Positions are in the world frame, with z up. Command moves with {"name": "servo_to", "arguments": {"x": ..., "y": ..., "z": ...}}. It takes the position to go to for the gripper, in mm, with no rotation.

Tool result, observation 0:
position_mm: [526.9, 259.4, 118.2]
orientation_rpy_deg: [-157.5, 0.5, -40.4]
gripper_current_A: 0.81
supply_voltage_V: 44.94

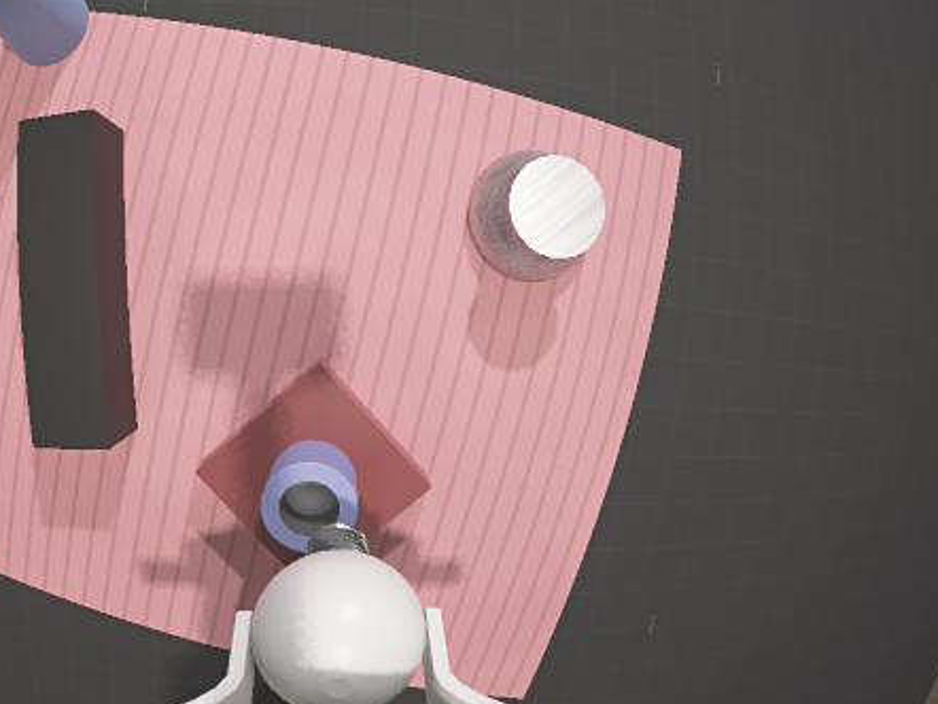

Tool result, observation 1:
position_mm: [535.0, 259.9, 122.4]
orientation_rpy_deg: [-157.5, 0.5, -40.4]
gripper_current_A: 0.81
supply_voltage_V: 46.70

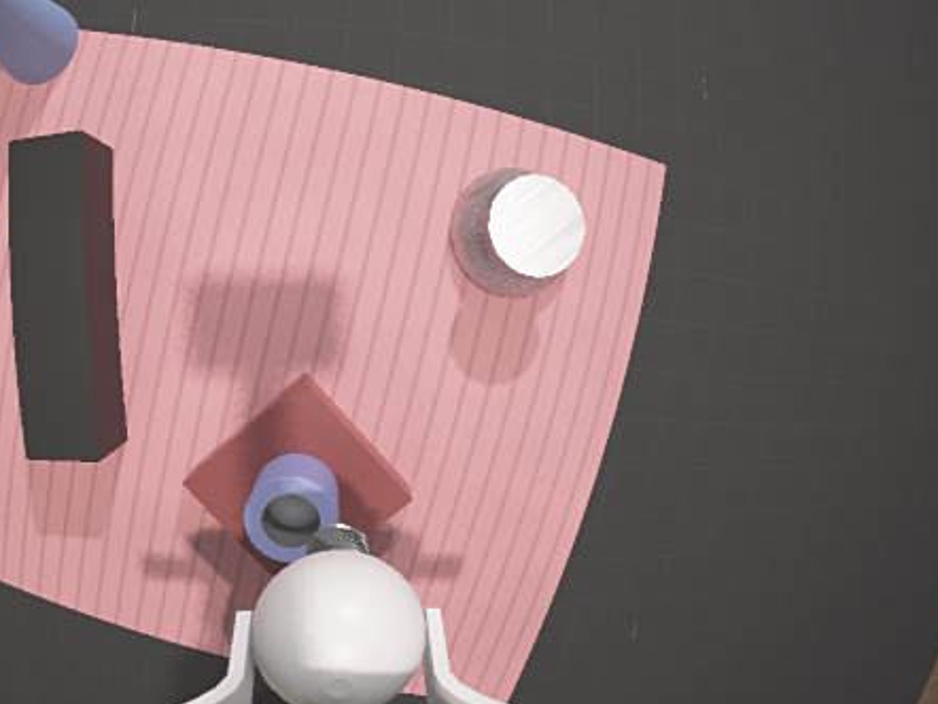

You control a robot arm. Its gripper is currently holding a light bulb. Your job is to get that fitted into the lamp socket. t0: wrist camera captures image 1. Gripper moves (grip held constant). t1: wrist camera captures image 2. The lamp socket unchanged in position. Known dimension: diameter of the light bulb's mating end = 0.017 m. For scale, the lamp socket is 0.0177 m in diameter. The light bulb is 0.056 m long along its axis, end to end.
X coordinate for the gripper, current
535.0 mm
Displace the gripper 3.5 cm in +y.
{"name": "servo_to", "arguments": {"x": 535.0, "y": 294.9, "z": 122.4}}
